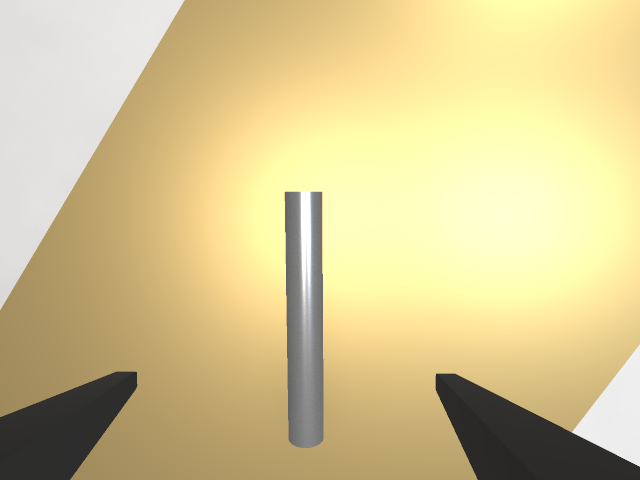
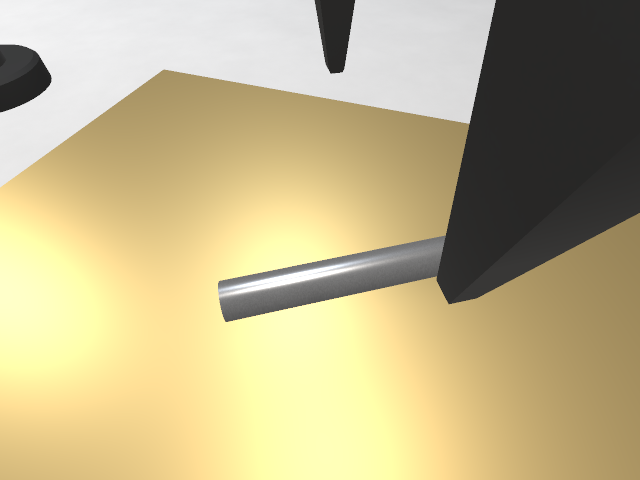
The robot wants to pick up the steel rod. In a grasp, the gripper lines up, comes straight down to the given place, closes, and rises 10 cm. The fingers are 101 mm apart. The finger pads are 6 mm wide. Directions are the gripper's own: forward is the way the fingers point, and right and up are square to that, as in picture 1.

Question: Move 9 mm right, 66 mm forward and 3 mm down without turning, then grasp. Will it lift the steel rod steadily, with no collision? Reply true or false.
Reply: false
